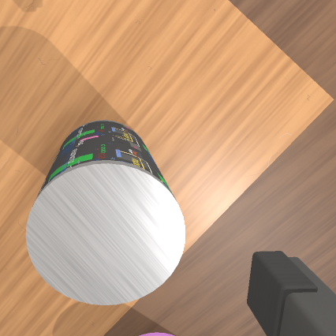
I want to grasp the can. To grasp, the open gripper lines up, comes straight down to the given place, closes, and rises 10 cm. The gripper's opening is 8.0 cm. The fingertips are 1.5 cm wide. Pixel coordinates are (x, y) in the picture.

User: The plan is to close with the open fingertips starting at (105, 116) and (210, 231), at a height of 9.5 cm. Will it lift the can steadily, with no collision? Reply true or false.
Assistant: false
